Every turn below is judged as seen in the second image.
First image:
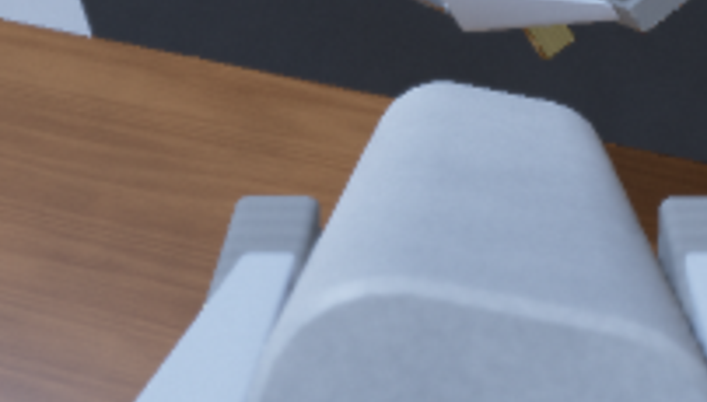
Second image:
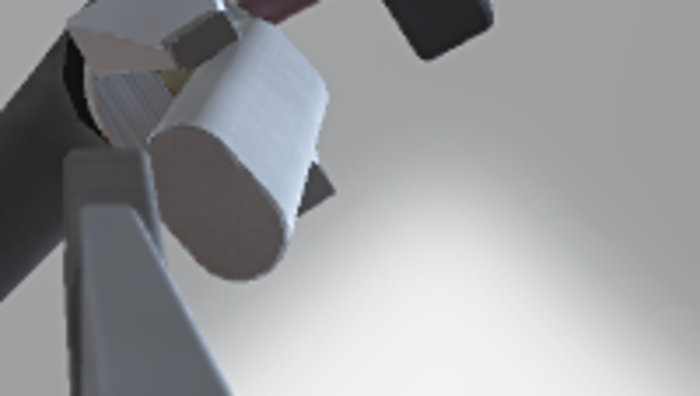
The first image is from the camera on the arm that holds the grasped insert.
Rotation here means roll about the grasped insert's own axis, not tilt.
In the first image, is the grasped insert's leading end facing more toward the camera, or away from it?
away

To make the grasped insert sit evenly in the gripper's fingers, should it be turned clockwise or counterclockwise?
clockwise

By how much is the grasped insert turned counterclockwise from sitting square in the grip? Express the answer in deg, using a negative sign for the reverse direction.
11
